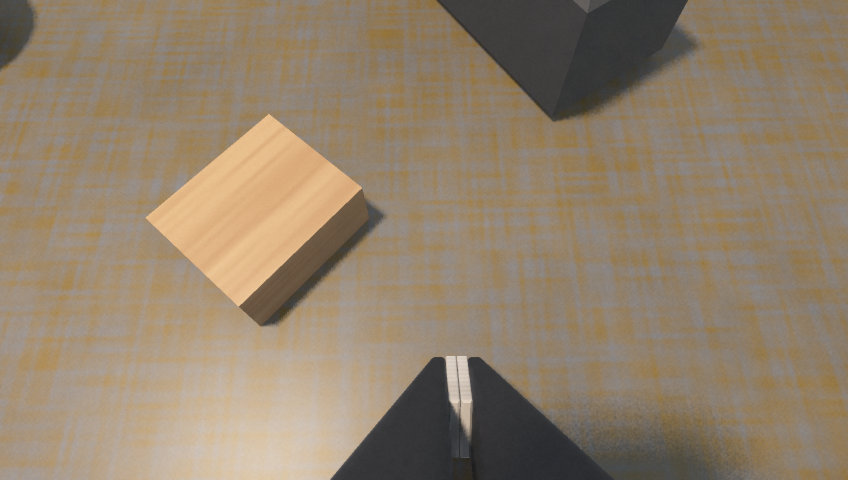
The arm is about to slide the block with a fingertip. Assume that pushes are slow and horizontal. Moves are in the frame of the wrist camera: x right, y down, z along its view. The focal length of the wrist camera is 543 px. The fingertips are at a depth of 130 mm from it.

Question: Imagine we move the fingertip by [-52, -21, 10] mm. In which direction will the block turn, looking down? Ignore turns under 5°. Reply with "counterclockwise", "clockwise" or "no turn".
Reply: clockwise

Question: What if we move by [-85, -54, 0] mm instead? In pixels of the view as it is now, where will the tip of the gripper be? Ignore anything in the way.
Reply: [102, 155]
